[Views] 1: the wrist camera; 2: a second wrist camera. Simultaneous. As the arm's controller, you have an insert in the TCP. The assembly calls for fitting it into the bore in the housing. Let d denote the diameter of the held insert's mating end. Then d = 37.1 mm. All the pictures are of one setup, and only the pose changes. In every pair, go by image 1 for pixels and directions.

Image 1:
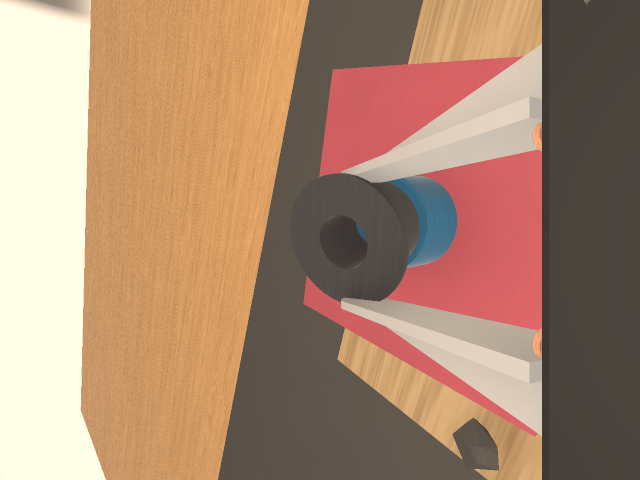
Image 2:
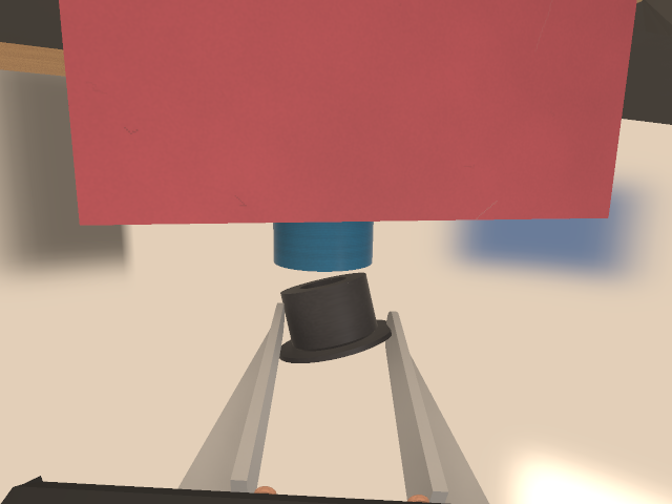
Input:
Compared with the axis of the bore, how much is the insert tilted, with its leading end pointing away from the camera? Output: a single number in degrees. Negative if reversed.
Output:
8
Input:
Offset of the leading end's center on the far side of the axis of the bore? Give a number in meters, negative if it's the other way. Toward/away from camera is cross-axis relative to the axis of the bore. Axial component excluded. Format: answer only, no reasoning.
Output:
-0.0030
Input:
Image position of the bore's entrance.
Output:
(384, 222)

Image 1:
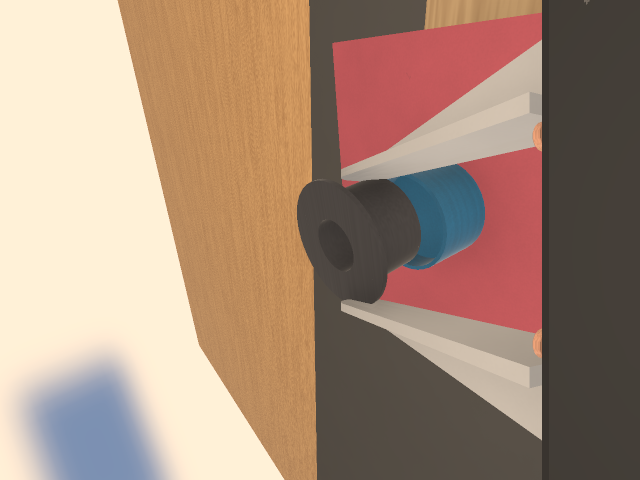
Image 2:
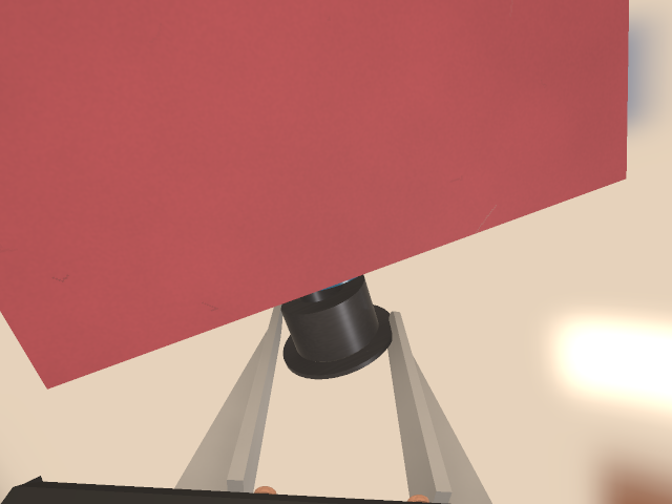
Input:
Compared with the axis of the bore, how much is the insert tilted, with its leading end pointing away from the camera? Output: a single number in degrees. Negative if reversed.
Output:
-2
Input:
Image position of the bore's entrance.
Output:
(404, 222)

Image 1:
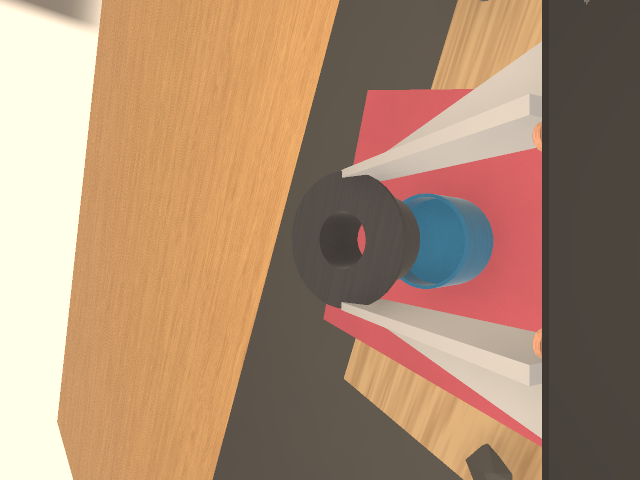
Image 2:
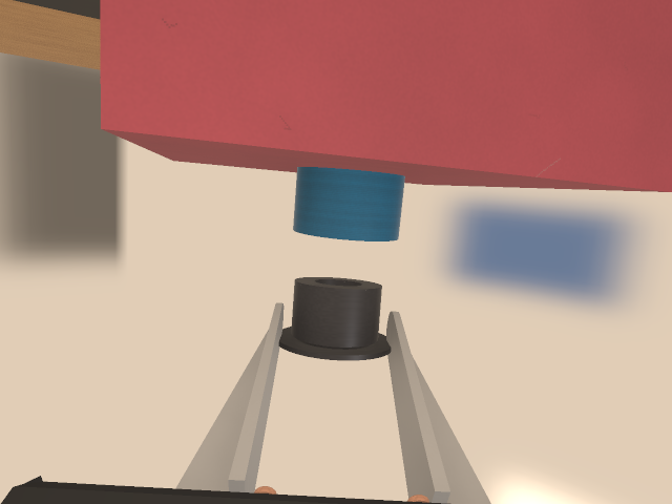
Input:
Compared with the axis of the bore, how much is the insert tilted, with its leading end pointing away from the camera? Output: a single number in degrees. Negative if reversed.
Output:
6
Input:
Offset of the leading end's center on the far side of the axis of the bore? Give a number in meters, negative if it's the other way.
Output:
0.0074
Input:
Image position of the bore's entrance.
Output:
(422, 241)
